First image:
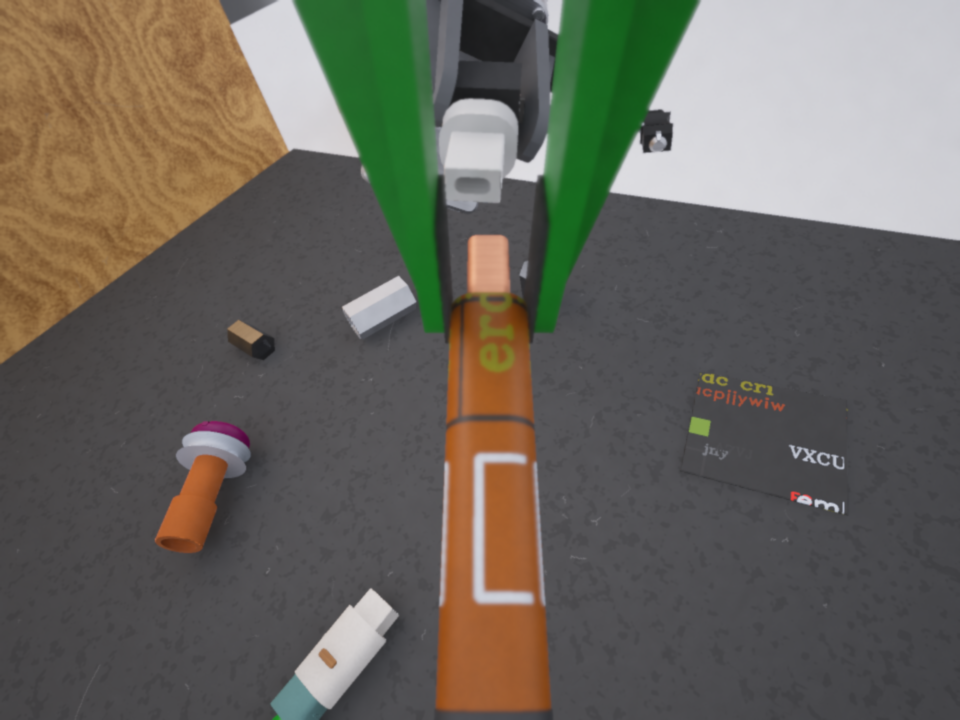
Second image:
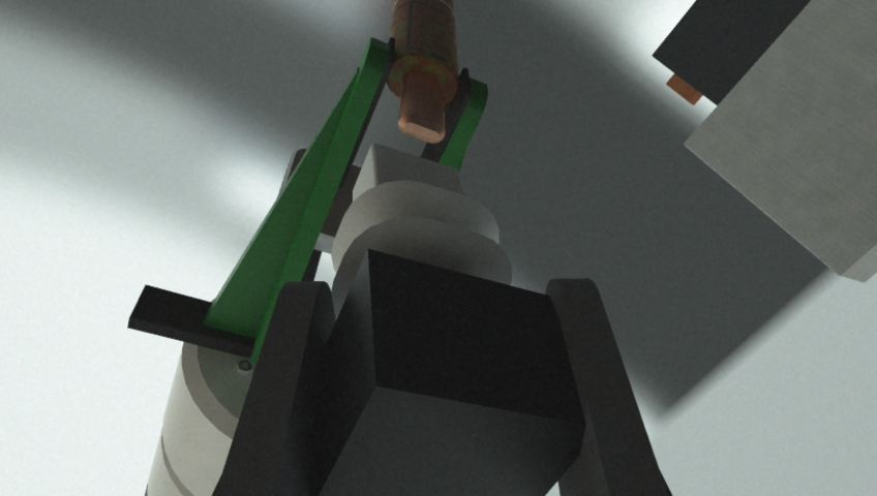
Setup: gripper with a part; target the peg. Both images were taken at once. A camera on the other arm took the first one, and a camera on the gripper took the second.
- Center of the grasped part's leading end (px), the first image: (472, 185)
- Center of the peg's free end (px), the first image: (488, 239)
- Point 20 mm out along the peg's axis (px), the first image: (487, 188)
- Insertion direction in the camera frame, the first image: [0.00, 0.85, -0.52]
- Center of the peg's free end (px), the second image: (421, 132)
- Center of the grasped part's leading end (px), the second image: (405, 181)
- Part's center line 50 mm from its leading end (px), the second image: (439, 397)
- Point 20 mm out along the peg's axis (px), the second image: (420, 186)
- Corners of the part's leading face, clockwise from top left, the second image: (372, 141), (459, 169), (435, 217), (351, 193)
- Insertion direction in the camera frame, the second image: [-0.01, -0.67, 0.75]
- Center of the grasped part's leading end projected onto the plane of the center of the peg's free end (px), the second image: (408, 112)
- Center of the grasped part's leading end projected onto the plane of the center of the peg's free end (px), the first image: (471, 248)
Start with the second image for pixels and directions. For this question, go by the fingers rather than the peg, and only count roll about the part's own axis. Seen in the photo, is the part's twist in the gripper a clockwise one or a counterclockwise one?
It's a clockwise twist.
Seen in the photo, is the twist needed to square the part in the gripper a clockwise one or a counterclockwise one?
It's a counterclockwise twist.
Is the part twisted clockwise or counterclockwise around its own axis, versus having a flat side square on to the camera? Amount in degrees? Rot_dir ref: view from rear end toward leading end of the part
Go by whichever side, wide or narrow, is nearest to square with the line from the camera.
Clockwise, 29°
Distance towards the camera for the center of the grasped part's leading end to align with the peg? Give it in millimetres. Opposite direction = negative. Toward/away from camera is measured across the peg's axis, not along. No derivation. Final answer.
-4.7
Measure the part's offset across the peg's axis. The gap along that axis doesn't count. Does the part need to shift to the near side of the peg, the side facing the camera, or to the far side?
far
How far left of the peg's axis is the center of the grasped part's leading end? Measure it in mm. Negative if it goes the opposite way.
2.9
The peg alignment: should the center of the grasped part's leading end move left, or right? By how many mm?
Right, 2.9 mm
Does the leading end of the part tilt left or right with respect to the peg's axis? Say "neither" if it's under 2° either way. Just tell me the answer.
Left
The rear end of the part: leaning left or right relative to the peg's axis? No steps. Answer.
Right
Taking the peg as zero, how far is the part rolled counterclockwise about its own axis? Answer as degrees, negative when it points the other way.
0
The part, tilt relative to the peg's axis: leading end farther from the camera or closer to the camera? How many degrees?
Farther, 5°
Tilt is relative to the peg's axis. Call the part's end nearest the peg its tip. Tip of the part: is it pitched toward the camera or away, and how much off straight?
Away, 5°
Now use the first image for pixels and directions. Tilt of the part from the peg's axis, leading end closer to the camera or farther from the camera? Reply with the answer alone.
Closer
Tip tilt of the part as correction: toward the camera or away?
As correction, the tip should be tilted 7° away from the camera.
